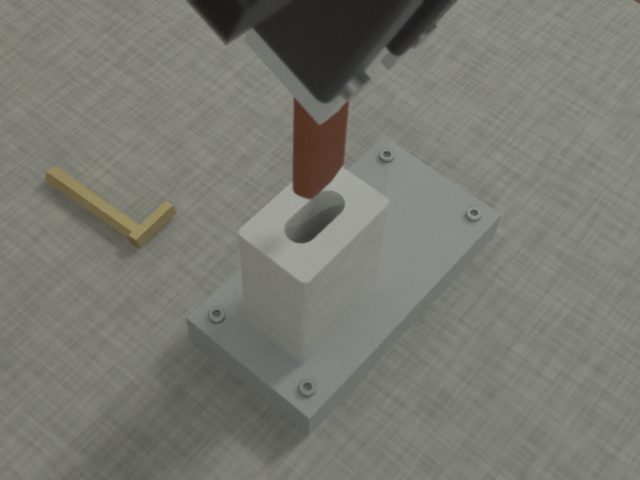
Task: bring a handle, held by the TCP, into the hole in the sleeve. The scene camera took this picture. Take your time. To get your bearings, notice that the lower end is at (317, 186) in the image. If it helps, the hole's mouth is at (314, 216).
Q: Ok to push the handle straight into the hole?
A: Yes. It's lined up and straight, so slide it straight in.
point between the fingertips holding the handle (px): (327, 48)
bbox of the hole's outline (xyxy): [284, 190, 344, 243]
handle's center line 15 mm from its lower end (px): (320, 140)
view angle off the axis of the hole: 35°
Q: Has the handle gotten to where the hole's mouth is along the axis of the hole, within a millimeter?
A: no
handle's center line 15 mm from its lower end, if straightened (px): (319, 140)
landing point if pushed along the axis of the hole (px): (316, 217)
